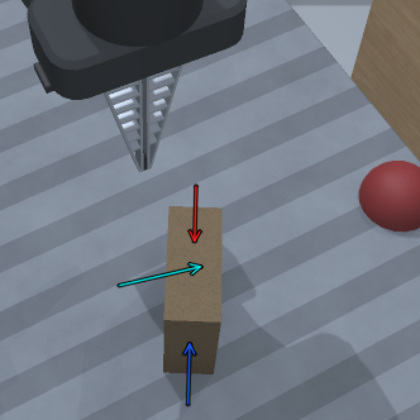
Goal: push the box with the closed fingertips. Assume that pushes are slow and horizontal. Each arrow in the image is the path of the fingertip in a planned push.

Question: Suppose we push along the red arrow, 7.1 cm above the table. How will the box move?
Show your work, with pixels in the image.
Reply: The push goes from [196, 186] to [194, 241].
In the image, it goes mostly down.
The center of mass is at [191, 292]. Projected to the push's height, it's at [193, 274].
The push's line passes through the center of mass.
Pushing down, through the center of mass, slides it with almost no turn.
Answer: It slides along with almost no turn.
